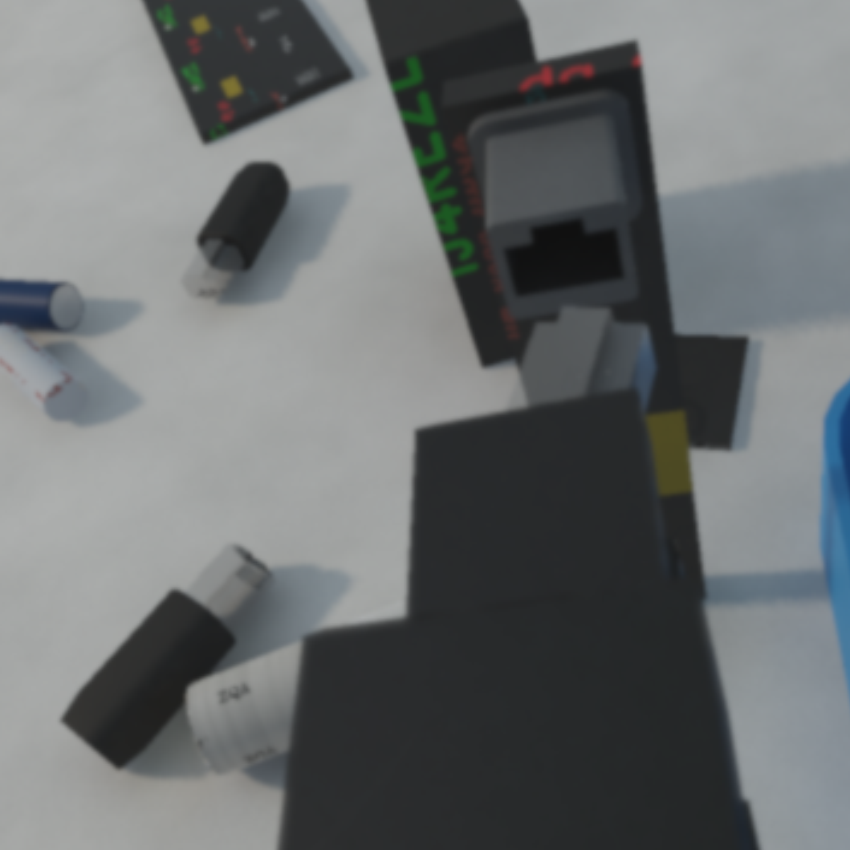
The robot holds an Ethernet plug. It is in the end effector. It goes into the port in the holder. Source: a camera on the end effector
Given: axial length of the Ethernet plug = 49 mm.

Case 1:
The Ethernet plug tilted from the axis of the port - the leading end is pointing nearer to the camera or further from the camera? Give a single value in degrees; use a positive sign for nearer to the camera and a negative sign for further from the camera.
2
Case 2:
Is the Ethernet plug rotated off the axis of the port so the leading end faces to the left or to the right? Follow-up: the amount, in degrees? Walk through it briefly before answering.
Leading end at (596, 343)
10 mm back along its center line: (574, 417)
If it were straight, that would be at (604, 415)
The difference has a component of 29.7 px to the left
At about 10.22 px/mm, that's 29.7 / 10.22 = 2.9 mm
Its back end leans asin(2.9 / 10) = 17° that way, so its leading end points to the right
Answer: 17° right
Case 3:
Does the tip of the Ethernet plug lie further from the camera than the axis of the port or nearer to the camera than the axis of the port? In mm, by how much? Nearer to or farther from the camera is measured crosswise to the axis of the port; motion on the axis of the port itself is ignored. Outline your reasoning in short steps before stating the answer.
Leading end at (596, 343), port at (564, 263)
Gap along the axis ≈ 11.0 mm
Pushed straight in, it lands at (589, 273)
Its miss has a component of 12.2 px further from the camera
Scale that way ≈ 6.84 px/mm
Offset = 12.2 / 6.84 = 1.8 mm
Answer: 1.8 mm further
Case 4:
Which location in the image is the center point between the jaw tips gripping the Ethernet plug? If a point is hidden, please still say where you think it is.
(560, 495)
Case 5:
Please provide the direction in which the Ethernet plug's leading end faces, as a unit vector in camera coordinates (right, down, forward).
[0.30, -0.78, 0.55]
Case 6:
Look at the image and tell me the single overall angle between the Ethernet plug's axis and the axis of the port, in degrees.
17
